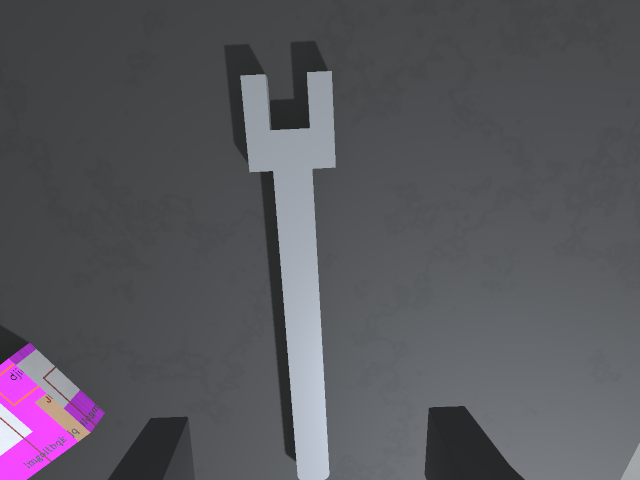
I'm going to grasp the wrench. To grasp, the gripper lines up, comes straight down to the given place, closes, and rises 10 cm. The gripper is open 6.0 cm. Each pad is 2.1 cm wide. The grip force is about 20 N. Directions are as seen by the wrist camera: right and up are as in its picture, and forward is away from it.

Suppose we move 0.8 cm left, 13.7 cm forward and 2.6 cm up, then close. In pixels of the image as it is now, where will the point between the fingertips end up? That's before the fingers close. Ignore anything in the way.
(302, 285)

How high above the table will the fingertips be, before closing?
0.5 cm

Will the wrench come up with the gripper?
Yes

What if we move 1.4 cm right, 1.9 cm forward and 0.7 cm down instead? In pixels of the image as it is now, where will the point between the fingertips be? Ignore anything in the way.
(359, 435)

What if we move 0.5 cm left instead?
(291, 447)

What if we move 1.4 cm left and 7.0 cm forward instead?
(280, 362)

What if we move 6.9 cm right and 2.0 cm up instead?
(579, 369)

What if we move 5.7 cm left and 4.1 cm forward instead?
(155, 387)

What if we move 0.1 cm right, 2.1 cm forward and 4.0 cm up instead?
(315, 282)
